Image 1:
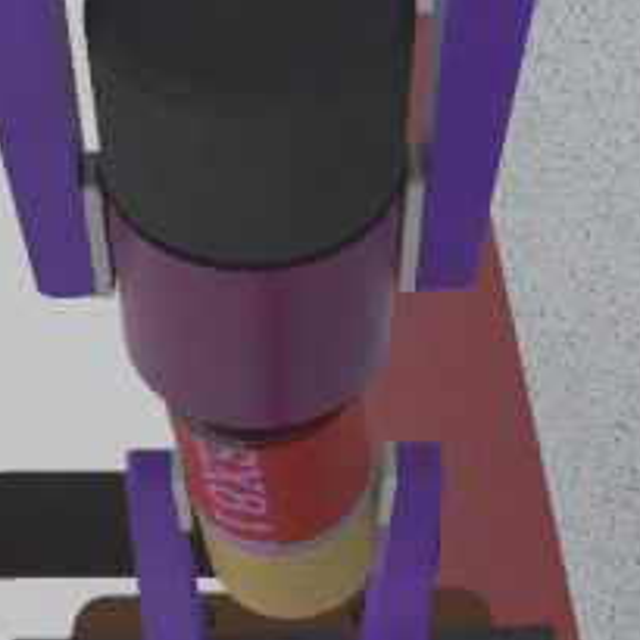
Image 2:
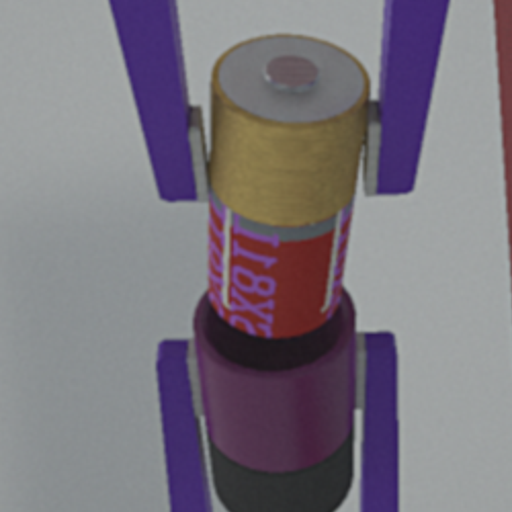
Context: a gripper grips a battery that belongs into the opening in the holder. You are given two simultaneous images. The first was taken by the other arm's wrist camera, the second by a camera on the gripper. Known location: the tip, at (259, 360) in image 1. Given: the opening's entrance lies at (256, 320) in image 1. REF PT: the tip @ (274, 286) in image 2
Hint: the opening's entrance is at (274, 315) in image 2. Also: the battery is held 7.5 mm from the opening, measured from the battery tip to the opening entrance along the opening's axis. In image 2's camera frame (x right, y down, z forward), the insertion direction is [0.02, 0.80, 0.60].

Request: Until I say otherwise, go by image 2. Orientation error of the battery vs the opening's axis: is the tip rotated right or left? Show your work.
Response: Tip at (274, 286)
50 mm back along its center line: (291, 77)
If it were straight, that would be at (262, 65)
The difference has a component of 27.9 px right
At about 6.16 px/mm, that's 27.9 / 6.16 = 4.5 mm
Its rear end leans asin(4.5 / 50) = 5° that way, so its tip points left
Answer: left
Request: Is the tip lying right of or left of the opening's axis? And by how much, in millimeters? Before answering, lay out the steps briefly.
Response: Tip at (274, 286), opening at (274, 315)
Gap along the axis ≈ 7.5 mm
Pushed straight in, it lands at (276, 313)
Its miss has a component of 1.4 px right
Scale that way ≈ 5.03 px/mm
Offset = 1.4 / 5.03 = 0.3 mm
Answer: right, 0.3 mm
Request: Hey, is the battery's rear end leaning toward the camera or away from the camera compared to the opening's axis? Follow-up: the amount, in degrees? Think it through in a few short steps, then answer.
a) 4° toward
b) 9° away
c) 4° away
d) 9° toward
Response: If it were straight, the battery would be seen about 46° from end-on
It's seen about 42° from end-on
Its rear end leans 46 - 42 = 4° toward the camera, so its tip points away from the camera
Answer: a
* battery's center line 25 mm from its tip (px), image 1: (278, 458)
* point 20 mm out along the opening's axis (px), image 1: (258, 414)
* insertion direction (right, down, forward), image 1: [-0.01, -0.68, -0.73]
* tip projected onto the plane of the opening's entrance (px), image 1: (258, 323)
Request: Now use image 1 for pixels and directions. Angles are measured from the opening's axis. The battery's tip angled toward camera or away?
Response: toward
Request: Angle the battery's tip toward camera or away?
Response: away
